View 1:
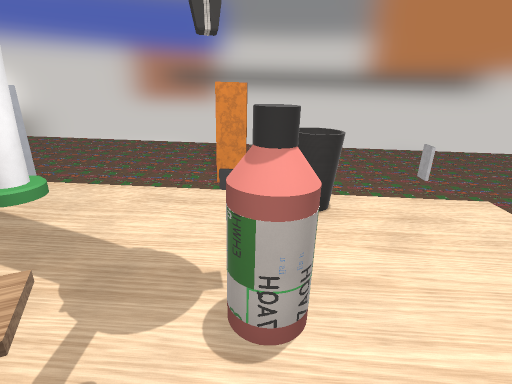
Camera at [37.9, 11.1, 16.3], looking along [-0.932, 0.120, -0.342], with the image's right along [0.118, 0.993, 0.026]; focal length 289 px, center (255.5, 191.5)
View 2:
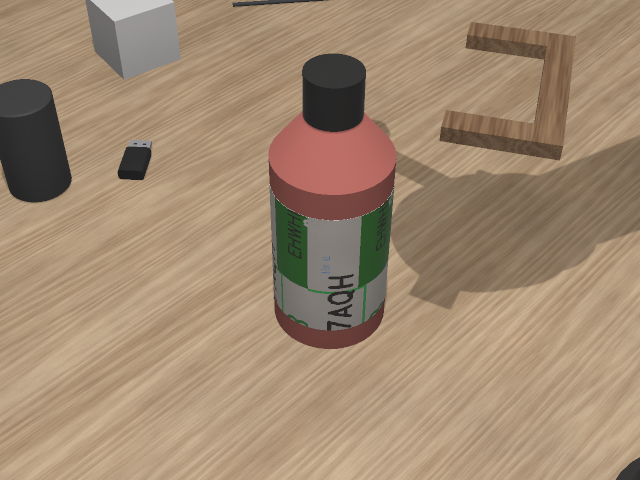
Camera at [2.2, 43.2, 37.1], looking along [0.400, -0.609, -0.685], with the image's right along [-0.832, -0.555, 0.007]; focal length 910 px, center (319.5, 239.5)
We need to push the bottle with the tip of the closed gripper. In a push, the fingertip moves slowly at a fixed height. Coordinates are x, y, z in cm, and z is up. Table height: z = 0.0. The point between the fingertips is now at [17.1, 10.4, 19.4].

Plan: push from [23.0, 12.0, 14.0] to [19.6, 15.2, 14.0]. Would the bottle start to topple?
Yes.
